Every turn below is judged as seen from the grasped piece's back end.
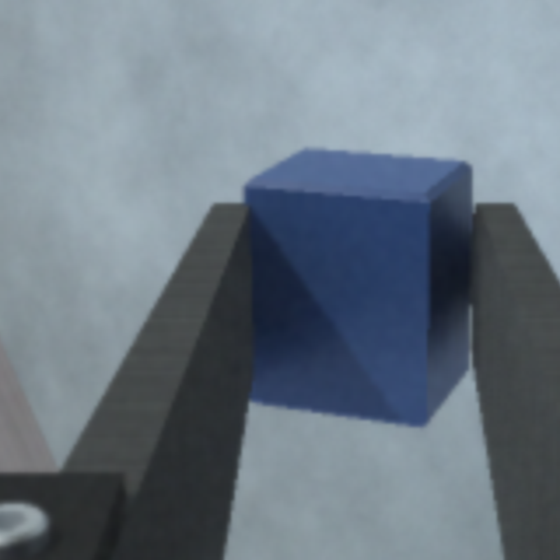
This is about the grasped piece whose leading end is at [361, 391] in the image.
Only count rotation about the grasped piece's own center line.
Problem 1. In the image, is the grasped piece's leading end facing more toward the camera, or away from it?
Away
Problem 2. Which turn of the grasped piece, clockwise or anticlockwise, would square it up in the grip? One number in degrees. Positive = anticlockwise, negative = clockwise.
20
